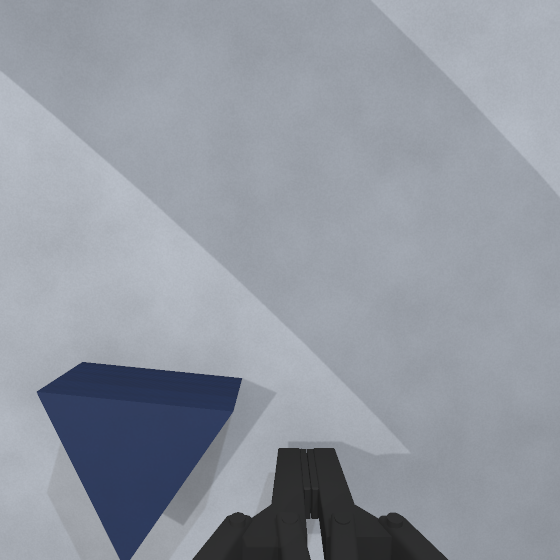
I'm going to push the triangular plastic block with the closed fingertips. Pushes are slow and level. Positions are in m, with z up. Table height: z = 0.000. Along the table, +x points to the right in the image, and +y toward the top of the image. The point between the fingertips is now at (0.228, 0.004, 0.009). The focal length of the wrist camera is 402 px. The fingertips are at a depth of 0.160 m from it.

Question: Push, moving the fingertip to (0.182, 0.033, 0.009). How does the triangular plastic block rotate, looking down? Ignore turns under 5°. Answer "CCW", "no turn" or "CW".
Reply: CCW
